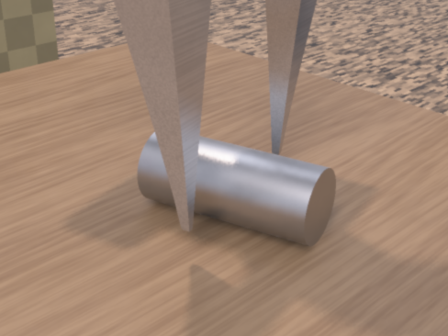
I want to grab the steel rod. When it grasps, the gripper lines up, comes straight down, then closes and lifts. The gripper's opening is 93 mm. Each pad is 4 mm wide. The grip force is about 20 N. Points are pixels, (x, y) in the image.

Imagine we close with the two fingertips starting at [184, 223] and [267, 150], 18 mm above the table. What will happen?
It's held firmly, and lifts cleanly.
